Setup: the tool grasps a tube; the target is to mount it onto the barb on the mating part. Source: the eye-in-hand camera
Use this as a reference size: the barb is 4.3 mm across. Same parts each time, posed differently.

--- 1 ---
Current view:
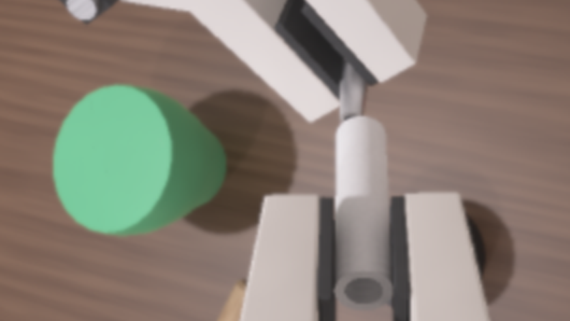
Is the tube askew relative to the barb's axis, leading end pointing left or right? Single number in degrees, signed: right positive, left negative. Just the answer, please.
-3

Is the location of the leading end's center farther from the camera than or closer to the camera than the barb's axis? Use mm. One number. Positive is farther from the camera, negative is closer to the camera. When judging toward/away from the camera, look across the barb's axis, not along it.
-0.1

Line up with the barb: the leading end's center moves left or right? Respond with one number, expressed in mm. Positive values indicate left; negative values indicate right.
+1.6

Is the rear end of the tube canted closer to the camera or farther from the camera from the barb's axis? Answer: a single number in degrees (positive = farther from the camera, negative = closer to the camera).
-9
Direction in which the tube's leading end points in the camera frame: [0.00, -0.56, 0.83]

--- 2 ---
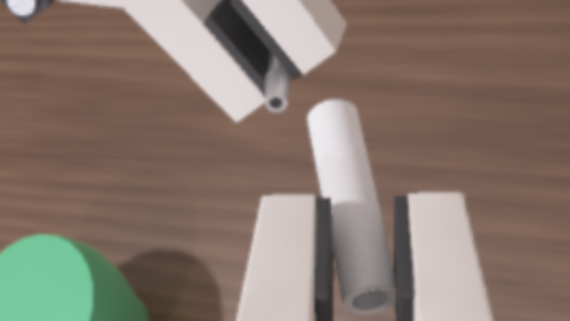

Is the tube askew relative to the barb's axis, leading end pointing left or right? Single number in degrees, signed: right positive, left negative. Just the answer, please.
-11

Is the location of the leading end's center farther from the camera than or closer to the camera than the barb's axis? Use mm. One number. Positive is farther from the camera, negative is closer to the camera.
-6.4

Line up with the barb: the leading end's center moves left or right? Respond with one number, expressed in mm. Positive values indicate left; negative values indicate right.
+8.5

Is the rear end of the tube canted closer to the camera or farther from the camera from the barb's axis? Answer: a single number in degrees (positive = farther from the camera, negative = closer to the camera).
+17
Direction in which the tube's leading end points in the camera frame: [-0.17, -0.72, 0.68]

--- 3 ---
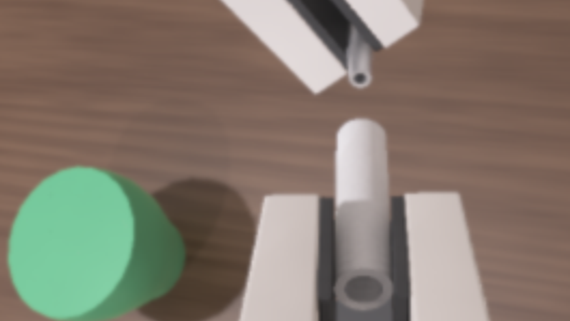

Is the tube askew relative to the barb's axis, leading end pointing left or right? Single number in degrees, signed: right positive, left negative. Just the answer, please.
0

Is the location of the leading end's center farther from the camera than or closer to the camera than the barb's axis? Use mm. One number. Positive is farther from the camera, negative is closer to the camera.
+1.8

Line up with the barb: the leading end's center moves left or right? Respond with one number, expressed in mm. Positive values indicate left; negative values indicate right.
+0.1

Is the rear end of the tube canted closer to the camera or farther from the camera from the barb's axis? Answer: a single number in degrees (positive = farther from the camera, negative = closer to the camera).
-2
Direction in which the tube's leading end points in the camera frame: [0.01, -0.54, 0.84]

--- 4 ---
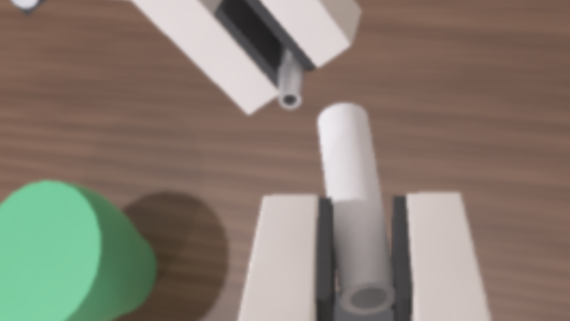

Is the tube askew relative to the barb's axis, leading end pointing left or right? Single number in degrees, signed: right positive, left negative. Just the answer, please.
-7

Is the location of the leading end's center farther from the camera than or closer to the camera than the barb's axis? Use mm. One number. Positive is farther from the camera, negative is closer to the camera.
-2.5

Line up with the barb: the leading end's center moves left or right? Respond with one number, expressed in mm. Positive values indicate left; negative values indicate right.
+7.9

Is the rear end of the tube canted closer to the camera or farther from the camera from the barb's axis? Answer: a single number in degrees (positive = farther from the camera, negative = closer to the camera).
+9
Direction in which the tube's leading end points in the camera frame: [-0.11, -0.68, 0.72]

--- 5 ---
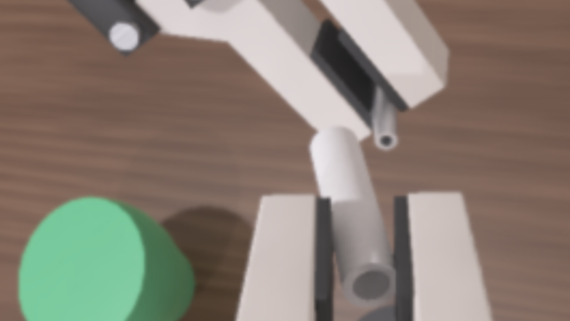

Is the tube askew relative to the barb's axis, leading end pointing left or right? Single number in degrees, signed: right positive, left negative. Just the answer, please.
-9

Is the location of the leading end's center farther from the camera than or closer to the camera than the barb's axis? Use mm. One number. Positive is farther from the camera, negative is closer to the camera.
-4.6

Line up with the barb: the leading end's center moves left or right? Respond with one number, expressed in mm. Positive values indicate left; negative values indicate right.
-7.8

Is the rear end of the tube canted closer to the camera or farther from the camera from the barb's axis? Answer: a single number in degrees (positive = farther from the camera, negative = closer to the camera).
-5
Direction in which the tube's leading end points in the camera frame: [-0.16, -0.48, 0.86]

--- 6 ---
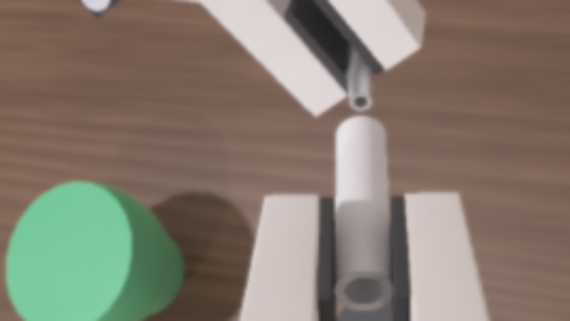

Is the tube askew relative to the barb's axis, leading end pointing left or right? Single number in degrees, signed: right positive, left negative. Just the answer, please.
0

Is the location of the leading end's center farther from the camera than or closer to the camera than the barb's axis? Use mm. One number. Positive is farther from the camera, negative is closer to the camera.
0.0

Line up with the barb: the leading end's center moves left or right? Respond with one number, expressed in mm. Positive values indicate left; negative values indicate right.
0.0

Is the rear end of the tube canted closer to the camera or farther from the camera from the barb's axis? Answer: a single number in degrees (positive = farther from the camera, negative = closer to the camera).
0
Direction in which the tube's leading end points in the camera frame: [0.00, -0.56, 0.83]

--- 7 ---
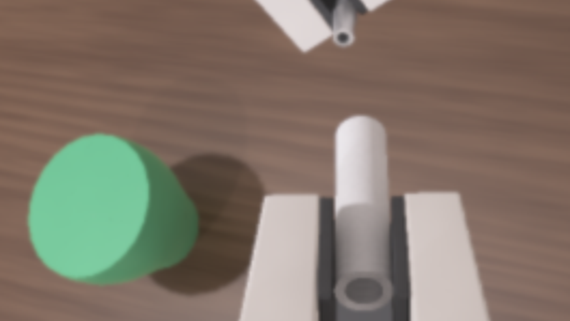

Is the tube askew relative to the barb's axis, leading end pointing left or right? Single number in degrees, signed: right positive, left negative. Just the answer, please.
-4

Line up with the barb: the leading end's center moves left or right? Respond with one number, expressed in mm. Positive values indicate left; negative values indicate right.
+4.3

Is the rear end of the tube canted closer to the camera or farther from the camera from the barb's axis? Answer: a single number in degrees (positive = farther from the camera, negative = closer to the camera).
0
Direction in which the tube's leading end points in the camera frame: [0.00, -0.56, 0.83]

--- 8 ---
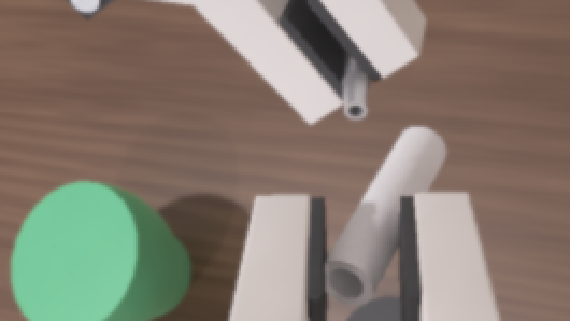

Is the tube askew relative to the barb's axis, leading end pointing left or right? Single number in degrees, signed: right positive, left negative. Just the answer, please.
+21

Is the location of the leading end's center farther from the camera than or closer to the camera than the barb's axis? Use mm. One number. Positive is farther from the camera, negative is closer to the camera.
+3.4

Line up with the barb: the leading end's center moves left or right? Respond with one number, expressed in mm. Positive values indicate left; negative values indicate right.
+9.9

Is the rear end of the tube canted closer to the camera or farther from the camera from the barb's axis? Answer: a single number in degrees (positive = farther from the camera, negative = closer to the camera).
-4
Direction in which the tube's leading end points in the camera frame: [0.38, -0.48, 0.79]
